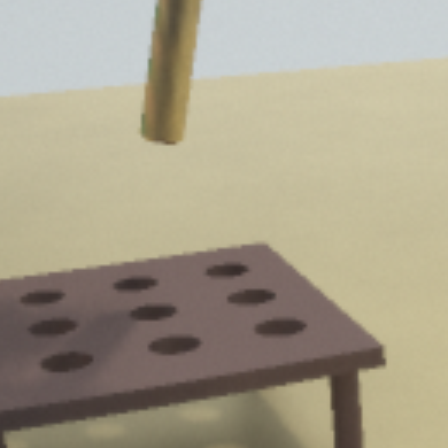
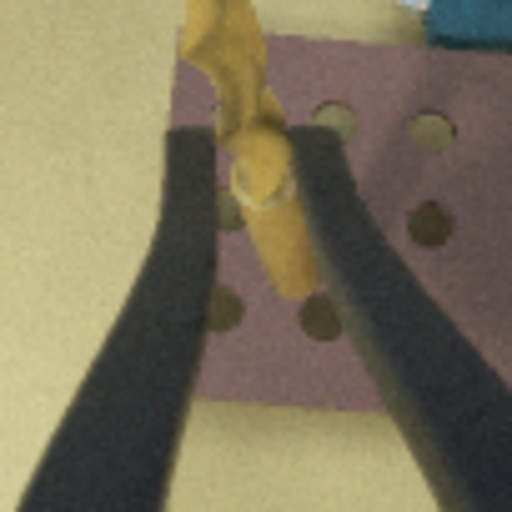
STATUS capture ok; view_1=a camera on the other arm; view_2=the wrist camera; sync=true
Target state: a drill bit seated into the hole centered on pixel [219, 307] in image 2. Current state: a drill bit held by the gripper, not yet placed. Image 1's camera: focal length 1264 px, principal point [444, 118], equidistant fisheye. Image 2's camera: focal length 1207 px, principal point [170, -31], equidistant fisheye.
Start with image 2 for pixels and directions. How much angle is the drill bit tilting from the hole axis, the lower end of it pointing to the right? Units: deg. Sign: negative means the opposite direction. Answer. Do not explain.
+11.0

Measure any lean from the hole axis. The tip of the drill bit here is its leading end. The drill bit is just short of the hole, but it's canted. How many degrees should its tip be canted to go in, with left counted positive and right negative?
+11.0°

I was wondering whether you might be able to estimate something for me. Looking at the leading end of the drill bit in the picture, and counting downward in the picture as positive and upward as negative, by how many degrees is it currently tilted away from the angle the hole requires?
+3.8°

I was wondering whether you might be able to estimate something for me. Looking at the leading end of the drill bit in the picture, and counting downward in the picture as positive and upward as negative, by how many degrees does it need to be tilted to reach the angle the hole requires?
-3.8°
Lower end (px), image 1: [161, 140]
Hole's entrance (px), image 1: [226, 270]
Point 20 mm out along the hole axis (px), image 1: [218, 173]
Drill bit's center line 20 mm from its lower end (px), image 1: [174, 37]
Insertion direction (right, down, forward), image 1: [0.04, 0.98, 0.18]
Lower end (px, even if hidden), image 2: [296, 274]
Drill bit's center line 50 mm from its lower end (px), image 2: [255, 151]
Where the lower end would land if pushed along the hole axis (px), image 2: [280, 310]
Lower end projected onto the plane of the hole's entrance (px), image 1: [174, 279]

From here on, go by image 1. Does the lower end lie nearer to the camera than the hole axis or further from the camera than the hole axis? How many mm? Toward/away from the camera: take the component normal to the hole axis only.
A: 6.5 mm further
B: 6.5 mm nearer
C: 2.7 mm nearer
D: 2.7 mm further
C
